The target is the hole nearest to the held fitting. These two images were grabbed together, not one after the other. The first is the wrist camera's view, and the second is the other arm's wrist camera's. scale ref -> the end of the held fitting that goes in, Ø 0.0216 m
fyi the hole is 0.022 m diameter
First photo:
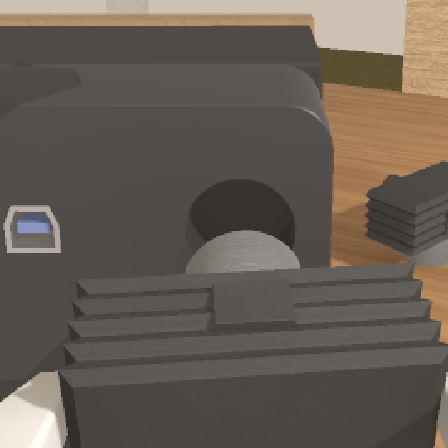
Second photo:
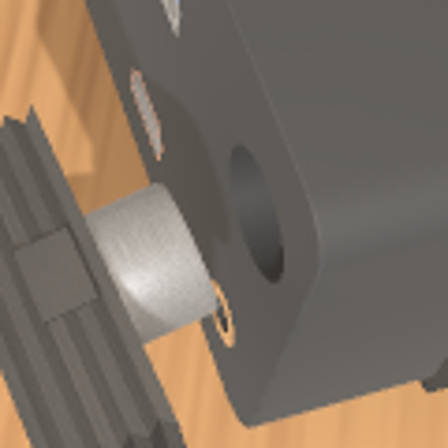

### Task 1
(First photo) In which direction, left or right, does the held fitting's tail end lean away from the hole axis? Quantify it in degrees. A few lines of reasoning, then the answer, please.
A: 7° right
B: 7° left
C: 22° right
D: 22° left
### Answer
Leading end at x=242, y=275
30 mm back along its center line: x=257, y=411
If it were straight, that would be at x=235, y=380
The difference has a component of 24.7 px right
At about 6.86 px/mm, that's 24.7 / 6.86 = 3.6 mm
Its tail end leans asin(3.6 / 30) = 7° that way, so its leading end points left
Final answer: A
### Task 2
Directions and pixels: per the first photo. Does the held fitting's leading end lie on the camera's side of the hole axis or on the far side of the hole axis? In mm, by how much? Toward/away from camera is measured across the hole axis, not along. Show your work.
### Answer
The first photo: leading end at x=242, y=275, hole at x=240, y=230
The second photo: leading end at x=189, y=245, hole at x=255, y=213
Let g be the gap along the axis, d the offset away from the first photo's camera, and s the offset to the right in the first photo
s ≈ 1.0 mm
In the first photo it looks 8.2 mm out along the axis: 0.44 g + 0.9 d - 0.01 s = 8.2
In the second photo it looks 11.2 mm out along the axis: 0.96 g + 0.26 d - 0.08 s = 11.2
Solving: g = 10.7 mm, d = 3.9 mm
Final answer: far side, 3.9 mm
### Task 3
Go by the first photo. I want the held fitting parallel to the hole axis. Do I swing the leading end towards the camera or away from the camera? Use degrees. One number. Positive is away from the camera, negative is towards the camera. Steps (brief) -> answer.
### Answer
Leading end at x=242, y=275
30 mm back along its center line: x=257, y=411
If it were straight, that would be at x=235, y=380
The difference has a component of 32.5 px away from the camera
At about 5.84 px/mm, that's 32.5 / 5.84 = 5.6 mm
Its tail end leans asin(5.6 / 30) = 11° that way, so its leading end points towards the camera
Final answer: +11
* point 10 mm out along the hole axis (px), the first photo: x=238, y=254
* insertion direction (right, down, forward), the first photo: [0.02, -0.26, 0.97]
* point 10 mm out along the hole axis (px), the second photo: x=194, y=229
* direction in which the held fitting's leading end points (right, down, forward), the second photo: [0.91, -0.40, 0.07]
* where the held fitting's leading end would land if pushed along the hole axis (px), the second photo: x=253, y=228
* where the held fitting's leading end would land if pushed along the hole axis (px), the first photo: x=244, y=248
